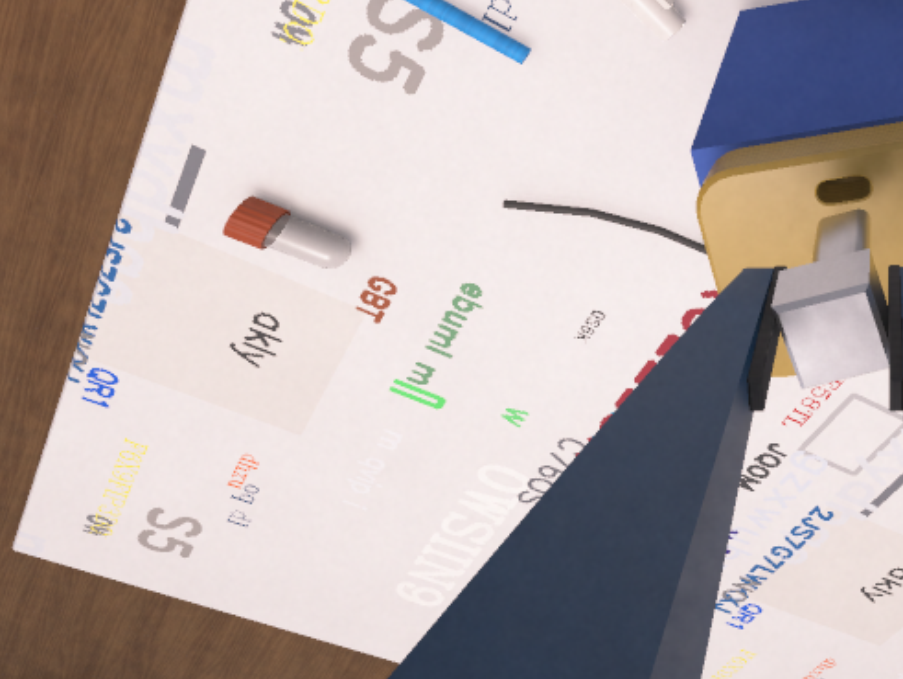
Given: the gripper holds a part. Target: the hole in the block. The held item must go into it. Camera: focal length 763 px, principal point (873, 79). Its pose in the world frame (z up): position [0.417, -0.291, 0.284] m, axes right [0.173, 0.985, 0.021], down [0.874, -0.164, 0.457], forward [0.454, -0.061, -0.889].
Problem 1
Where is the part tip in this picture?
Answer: (843, 223)
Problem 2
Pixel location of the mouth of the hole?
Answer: (843, 190)
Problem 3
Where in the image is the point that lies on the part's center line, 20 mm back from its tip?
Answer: (840, 270)
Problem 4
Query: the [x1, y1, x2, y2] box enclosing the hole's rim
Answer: [816, 176, 871, 204]
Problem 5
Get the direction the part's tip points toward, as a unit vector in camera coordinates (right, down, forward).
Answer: [0.00, -0.29, 0.96]
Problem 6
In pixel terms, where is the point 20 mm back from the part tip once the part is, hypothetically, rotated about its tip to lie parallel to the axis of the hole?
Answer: (839, 272)
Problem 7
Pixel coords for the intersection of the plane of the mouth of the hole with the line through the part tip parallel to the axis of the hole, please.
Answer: (846, 201)
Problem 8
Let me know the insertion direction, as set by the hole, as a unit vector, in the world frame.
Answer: [0.17, 0.00, -0.99]
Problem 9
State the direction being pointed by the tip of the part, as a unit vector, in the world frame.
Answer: [0.19, -0.01, -0.98]
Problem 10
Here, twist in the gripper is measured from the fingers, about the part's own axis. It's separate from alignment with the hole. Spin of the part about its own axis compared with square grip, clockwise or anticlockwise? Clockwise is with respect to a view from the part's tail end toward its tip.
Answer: Anticlockwise
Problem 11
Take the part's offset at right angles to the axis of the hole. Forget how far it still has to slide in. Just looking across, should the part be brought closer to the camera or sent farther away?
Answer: closer
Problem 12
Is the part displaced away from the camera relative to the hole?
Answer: Yes
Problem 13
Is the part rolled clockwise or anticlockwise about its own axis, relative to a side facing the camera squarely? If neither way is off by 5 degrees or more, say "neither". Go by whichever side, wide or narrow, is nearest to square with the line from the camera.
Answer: Anticlockwise
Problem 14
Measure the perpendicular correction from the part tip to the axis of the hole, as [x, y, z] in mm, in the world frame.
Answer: [-2.7, 0.0, -0.5]
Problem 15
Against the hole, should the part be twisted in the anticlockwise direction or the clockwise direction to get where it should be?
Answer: clockwise
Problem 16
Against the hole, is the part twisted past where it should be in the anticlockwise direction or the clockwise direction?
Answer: anticlockwise
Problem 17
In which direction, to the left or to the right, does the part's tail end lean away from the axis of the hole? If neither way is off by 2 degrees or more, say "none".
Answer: none
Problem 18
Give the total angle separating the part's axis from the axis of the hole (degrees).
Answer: 1 degree
